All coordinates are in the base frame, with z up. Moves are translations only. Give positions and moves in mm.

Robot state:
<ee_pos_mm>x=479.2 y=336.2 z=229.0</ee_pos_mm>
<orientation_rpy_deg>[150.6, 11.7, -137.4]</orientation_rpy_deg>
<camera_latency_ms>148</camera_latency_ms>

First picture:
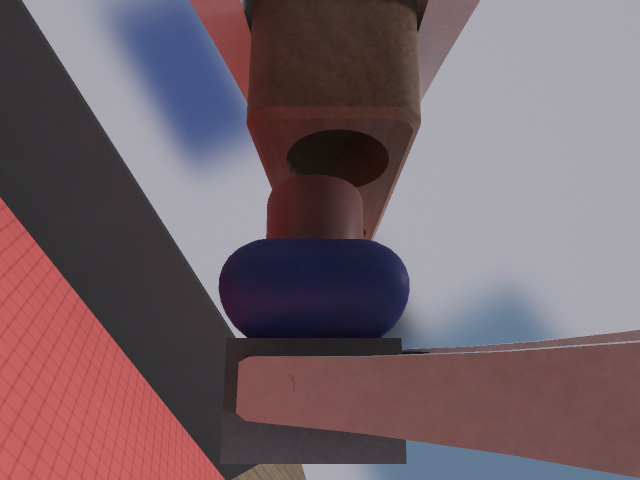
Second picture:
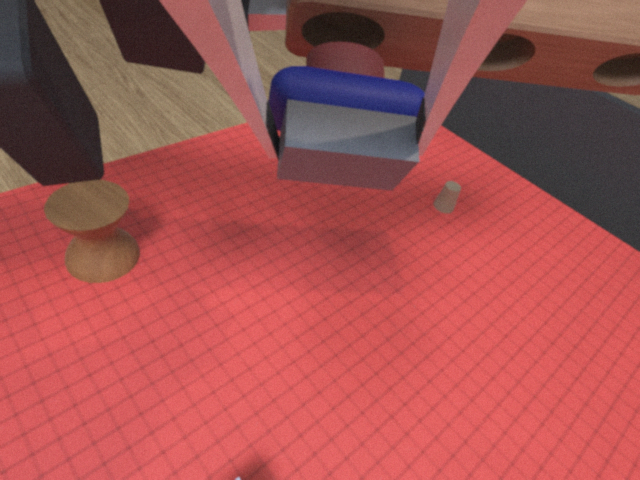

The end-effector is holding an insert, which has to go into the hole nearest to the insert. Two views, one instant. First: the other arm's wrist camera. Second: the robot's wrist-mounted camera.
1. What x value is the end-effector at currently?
479.2 mm
